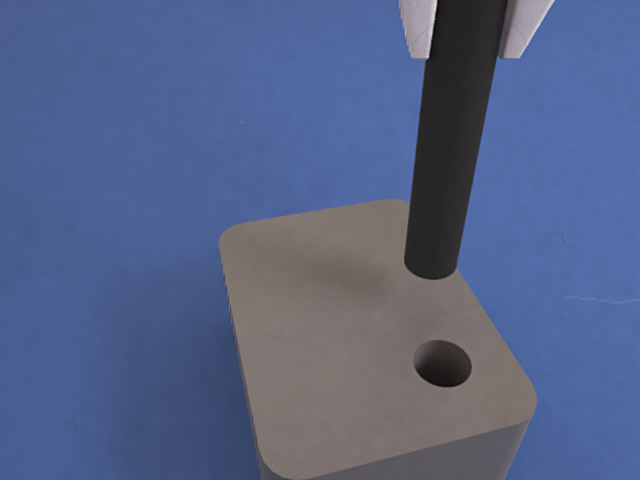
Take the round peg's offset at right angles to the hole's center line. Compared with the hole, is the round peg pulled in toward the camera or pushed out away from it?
Pushed out
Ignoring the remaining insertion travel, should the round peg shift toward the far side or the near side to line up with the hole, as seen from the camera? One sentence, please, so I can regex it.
It should shift toward the near side.
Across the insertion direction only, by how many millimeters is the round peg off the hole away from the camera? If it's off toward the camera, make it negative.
+17 mm
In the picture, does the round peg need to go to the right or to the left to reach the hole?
It needs to go to the right.
